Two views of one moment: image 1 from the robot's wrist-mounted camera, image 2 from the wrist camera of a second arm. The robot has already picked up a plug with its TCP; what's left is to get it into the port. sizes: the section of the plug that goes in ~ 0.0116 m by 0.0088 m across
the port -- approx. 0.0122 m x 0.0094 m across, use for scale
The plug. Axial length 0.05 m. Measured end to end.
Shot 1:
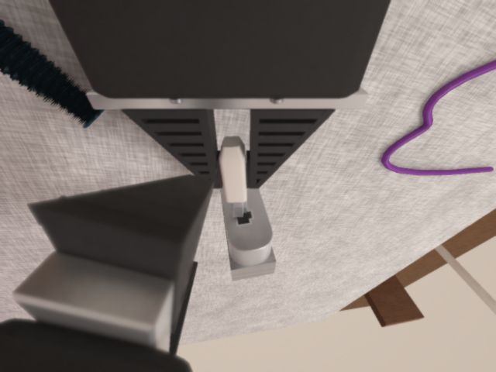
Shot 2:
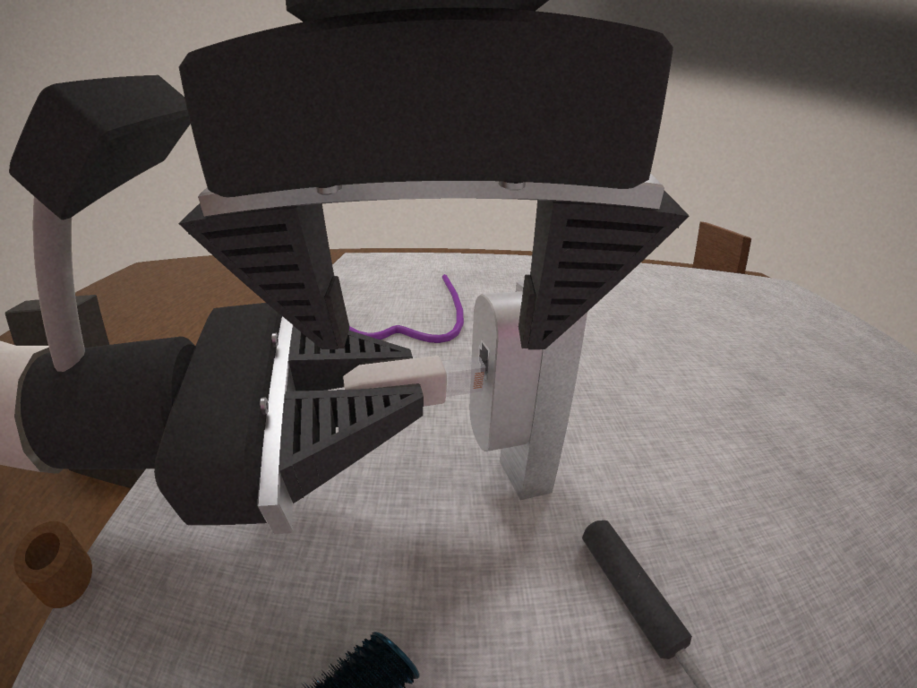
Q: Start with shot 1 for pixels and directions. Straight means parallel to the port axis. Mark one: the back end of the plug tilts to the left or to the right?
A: left
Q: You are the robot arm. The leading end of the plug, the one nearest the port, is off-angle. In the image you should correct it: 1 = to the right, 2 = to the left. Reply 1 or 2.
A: 2
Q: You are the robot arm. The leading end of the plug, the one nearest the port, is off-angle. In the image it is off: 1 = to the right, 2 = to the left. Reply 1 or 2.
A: 1
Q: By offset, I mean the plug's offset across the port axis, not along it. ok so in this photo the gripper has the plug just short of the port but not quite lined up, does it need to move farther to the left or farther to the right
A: farther to the right
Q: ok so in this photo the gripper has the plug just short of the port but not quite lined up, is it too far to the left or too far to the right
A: too far to the left
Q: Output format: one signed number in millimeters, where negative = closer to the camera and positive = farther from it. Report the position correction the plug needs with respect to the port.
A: -3.7
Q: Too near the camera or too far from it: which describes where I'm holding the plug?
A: Too far from it.
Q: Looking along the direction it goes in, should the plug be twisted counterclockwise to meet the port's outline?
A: Yes.
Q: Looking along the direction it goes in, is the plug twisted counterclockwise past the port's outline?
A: No.
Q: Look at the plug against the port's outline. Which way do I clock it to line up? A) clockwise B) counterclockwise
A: B
